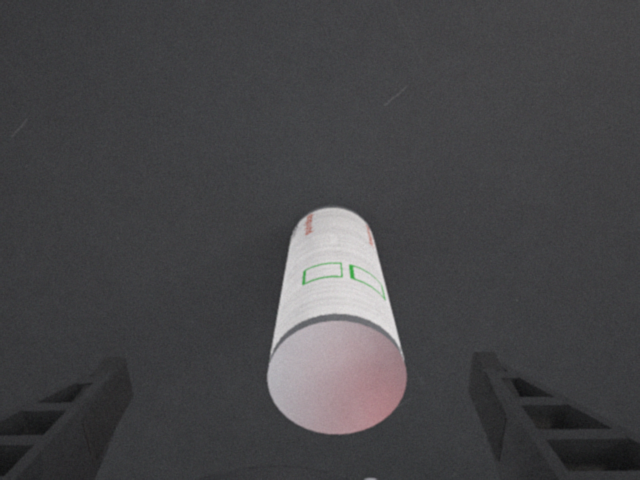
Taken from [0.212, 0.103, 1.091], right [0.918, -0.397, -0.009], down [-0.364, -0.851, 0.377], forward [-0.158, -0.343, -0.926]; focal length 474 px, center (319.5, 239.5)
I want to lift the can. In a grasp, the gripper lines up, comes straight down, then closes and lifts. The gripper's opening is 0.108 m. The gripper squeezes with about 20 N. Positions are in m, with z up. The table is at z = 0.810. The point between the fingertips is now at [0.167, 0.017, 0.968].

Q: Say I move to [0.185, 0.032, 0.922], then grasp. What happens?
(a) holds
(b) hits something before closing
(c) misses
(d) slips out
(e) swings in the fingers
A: c

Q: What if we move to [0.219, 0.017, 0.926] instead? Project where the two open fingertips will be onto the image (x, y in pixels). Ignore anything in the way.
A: [286, 263] and [569, 258]

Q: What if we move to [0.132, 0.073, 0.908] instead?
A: [39, 207] and [304, 202]

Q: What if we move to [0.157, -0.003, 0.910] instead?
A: [184, 335] and [424, 331]

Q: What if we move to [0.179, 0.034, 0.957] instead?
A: [146, 303] and [479, 298]

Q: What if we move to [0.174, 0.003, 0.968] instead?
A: [172, 402] and [504, 398]

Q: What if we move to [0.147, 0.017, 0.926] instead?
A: [126, 326] and [391, 322]

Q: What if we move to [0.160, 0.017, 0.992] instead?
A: [75, 441] and [469, 437]
